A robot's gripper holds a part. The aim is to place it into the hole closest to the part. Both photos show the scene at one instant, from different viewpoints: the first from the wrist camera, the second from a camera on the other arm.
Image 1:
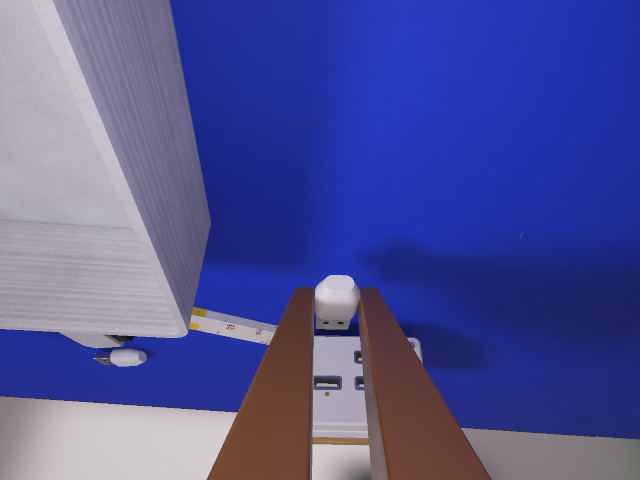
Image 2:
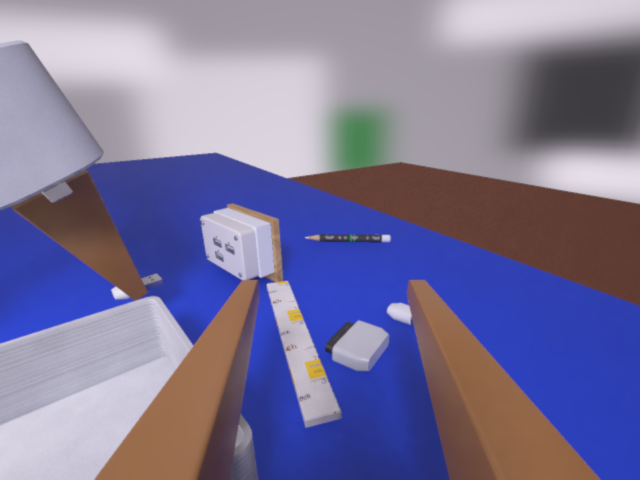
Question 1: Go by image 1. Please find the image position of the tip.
(331, 324)
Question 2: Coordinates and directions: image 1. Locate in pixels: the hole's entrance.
(327, 382)
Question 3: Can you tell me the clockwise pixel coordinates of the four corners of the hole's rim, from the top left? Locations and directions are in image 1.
(314, 377), (339, 377), (340, 388), (313, 387)
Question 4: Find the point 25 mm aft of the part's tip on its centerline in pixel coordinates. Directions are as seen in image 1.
(338, 290)
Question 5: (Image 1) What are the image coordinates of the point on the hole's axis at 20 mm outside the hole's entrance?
(327, 369)
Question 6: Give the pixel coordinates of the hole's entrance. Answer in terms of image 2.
(229, 249)
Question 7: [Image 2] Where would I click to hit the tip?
(160, 278)
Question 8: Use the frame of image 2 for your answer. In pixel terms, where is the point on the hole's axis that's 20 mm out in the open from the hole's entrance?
(206, 256)
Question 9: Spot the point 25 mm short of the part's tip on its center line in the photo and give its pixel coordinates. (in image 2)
(121, 291)
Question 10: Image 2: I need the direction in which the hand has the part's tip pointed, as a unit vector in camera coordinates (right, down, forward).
[0.76, -0.29, 0.59]
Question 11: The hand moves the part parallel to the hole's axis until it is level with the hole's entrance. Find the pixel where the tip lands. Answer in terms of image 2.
(230, 255)
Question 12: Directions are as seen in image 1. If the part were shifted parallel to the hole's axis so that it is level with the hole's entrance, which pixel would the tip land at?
(329, 371)
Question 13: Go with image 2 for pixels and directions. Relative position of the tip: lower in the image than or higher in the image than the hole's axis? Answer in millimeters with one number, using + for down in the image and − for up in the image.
5
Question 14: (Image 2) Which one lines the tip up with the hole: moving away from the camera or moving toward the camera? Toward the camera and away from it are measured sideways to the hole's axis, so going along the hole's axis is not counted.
toward
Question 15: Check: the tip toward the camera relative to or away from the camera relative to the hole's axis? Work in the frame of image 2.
away
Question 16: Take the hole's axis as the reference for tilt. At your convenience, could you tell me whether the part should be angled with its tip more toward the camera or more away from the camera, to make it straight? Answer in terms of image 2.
Away
